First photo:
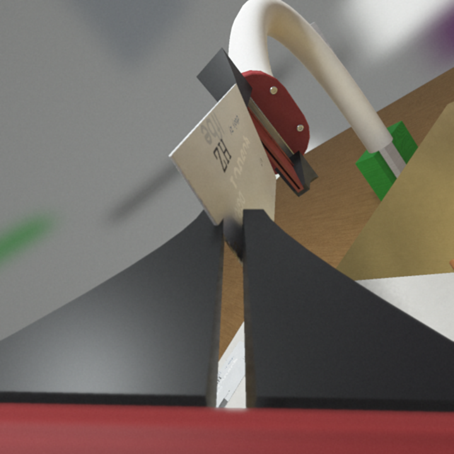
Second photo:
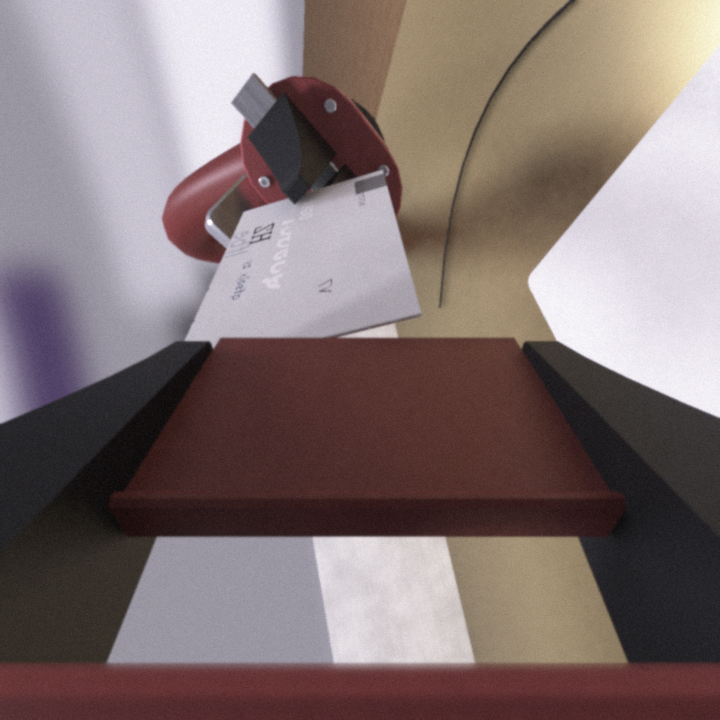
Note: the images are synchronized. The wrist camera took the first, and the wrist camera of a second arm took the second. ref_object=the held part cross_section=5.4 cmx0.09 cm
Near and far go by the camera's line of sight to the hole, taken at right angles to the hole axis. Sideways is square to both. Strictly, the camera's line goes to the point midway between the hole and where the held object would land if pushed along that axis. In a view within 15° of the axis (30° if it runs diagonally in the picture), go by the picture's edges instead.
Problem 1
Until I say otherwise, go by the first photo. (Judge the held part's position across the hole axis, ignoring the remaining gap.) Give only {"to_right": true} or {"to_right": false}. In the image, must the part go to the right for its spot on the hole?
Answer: {"to_right": true}
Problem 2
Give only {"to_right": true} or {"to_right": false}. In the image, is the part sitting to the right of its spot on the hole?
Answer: {"to_right": false}
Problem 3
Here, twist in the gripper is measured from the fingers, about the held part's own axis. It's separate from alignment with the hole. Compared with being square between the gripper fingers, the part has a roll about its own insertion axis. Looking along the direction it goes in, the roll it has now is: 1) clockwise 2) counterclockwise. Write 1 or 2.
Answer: 2
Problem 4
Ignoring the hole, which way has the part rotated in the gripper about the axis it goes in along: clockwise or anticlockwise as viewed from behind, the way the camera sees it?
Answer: anticlockwise
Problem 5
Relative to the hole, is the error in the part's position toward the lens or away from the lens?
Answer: Toward the lens
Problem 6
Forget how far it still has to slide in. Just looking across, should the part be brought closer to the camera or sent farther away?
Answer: farther away
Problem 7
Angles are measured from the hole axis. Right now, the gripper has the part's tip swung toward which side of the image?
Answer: Right
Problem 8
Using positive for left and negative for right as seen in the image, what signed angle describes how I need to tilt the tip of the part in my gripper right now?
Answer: 9.5°
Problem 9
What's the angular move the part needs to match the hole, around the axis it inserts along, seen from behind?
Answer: 15.3 degrees counterclockwise
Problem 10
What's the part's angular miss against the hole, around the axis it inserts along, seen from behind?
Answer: 15.3 degrees clockwise
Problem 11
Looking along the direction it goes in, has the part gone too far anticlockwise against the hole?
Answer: No
